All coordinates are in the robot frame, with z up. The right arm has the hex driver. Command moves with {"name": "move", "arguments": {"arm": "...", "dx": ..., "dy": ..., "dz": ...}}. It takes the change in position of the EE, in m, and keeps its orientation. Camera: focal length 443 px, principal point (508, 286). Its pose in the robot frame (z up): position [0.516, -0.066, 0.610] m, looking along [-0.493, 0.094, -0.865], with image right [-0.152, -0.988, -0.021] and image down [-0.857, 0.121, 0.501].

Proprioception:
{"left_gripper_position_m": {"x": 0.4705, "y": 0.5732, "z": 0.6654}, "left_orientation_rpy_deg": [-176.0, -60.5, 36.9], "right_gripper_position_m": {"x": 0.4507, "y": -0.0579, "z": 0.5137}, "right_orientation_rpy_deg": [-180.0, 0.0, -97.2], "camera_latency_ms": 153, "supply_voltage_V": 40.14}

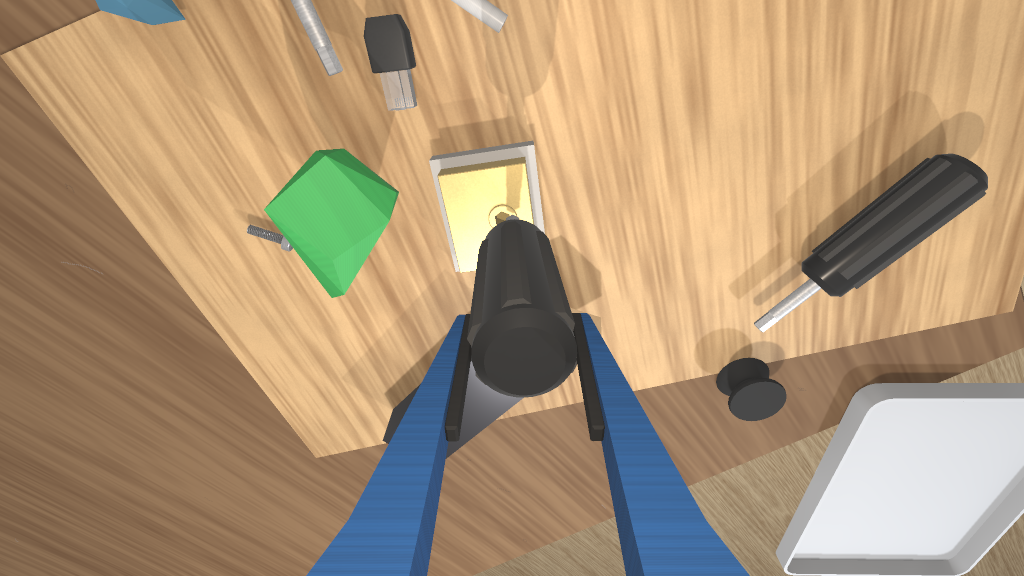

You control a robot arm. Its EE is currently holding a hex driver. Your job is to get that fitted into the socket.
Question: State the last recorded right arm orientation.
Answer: [-180.0, 0.0, -97.2]

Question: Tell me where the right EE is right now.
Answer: {"x": 0.4507, "y": -0.0579, "z": 0.5137}
